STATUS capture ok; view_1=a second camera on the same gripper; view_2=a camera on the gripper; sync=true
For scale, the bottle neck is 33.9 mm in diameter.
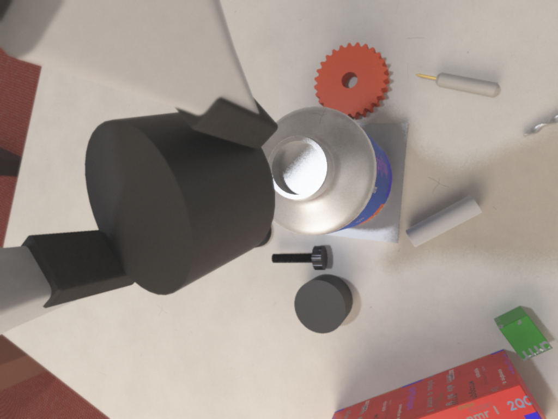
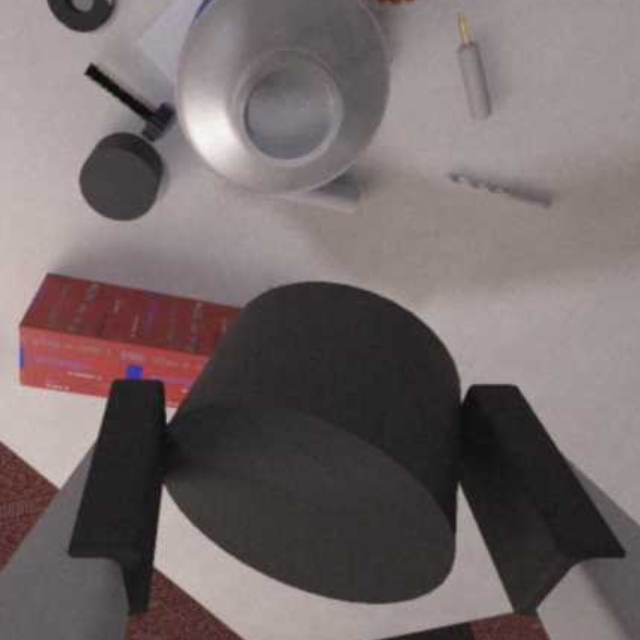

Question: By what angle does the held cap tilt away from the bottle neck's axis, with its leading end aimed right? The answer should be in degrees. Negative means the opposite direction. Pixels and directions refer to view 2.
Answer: 22

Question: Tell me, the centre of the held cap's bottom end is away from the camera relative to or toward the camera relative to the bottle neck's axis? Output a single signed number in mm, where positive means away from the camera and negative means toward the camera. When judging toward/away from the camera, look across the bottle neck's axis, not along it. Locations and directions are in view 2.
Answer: 16.5

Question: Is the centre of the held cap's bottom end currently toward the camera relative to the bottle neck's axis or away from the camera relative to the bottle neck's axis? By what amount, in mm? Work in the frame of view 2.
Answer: Away, 16.5 mm
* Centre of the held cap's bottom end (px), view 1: x=218, y=184
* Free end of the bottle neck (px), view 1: x=296, y=167
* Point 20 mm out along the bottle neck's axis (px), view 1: x=281, y=164
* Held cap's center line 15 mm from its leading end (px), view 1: x=173, y=199
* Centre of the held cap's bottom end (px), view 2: x=334, y=378
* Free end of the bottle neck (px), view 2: x=288, y=115
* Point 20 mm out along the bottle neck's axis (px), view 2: x=296, y=137
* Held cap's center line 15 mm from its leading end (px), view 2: x=311, y=447
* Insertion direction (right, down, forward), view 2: [-0.02, -0.57, 0.82]
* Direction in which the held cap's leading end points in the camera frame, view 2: [0.37, -0.54, 0.76]
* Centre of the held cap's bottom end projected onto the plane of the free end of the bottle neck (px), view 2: x=283, y=170
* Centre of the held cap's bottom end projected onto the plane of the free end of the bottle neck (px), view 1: x=318, y=193
